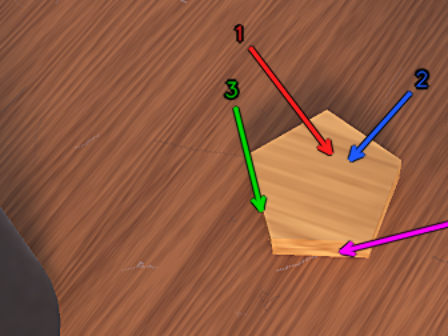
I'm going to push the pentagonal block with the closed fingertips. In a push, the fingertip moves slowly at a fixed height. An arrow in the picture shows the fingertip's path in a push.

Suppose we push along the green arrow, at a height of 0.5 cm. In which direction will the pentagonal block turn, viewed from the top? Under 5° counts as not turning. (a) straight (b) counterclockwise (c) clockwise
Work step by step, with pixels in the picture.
The push goes from [235, 108] to [261, 209].
In the picture, it goes mostly down.
The center of mass is at [323, 188].
The push's line passes left of the center of mass.
Pushing down, left of the center of mass, turns it counterclockwise.
Answer: b
